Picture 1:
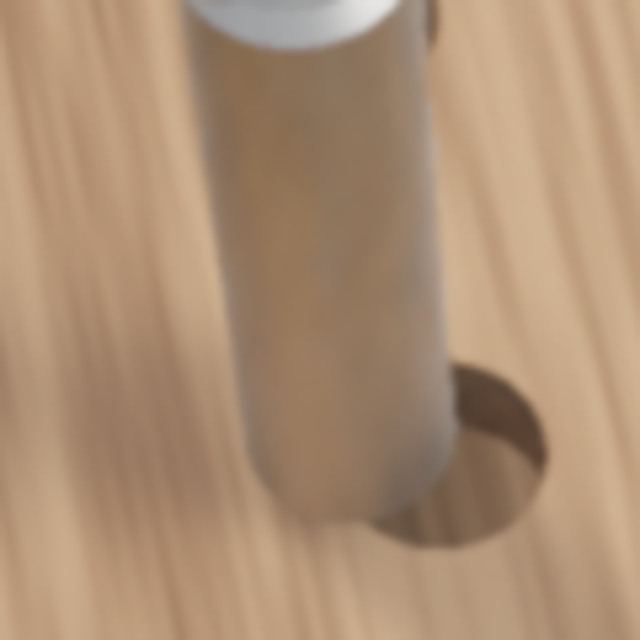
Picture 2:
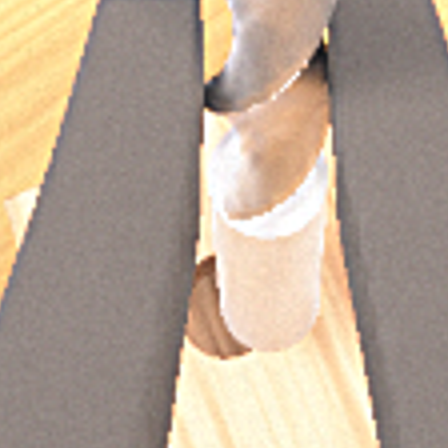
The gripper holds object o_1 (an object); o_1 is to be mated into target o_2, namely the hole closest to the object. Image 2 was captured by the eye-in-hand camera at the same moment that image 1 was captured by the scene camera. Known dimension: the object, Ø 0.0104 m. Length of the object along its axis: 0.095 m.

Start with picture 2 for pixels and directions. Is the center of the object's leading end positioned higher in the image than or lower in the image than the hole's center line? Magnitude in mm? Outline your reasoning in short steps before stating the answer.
Lower end at (270, 300), hole at (227, 304)
Gap along the axis ≈ 0.2 mm
Pushed straight in, it lands at (270, 301)
Its miss has a component of 3.2 px up in the image
Scale that way ≈ 10.15 px/mm
Offset = 3.2 / 10.15 = 0.3 mm
Answer: 0.3 mm higher

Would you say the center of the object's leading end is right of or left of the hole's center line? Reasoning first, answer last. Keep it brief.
Lower end at (270, 300), hole at (227, 304)
Gap along the axis ≈ 0.2 mm
Pushed straight in, it lands at (270, 301)
Its miss has a component of 43.0 px right
Scale that way ≈ 9.47 px/mm
Offset = 43.0 / 9.47 = 4.5 mm
Answer: Right

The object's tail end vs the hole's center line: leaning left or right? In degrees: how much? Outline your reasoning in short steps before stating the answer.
Lower end at (270, 300)
50 mm back along its center line: (267, 143)
If it were straight, that would be at (266, 138)
The difference has a component of 0.8 px right
At about 12.04 px/mm, that's 0.8 / 12.04 = 0.1 mm
Its tail end leans asin(0.1 / 50) = 0° that way
Answer: 0°

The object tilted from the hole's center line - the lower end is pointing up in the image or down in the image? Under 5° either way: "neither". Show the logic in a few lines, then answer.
Lower end at (270, 300)
50 mm back along its center line: (267, 143)
If it were straight, that would be at (266, 138)
The difference has a component of 4.8 px down in the image
At about 12.19 px/mm, that's 4.8 / 12.19 = 0.4 mm
Its tail end leans asin(0.4 / 50) = 0° that way
Answer: neither
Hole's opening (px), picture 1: (441, 454)
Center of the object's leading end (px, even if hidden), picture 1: (350, 440)
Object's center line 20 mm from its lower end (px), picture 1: (325, 222)
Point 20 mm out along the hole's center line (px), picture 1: (423, 240)
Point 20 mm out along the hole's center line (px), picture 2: (222, 248)
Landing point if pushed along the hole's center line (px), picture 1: (350, 442)

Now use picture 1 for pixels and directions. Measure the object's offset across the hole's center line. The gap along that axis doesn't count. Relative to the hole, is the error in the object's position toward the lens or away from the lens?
Away from the lens
